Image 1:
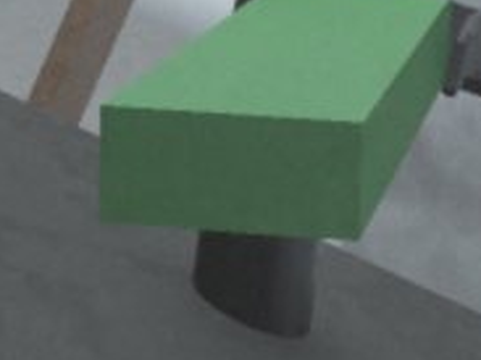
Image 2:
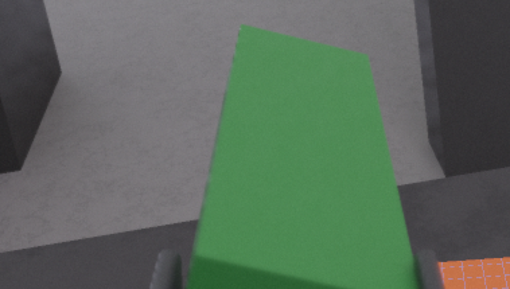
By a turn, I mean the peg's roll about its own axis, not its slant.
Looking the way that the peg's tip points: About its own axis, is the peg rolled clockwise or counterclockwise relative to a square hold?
Clockwise
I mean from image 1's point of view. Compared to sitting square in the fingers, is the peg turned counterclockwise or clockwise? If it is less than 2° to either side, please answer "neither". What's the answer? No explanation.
Counterclockwise
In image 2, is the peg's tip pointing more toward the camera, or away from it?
Away
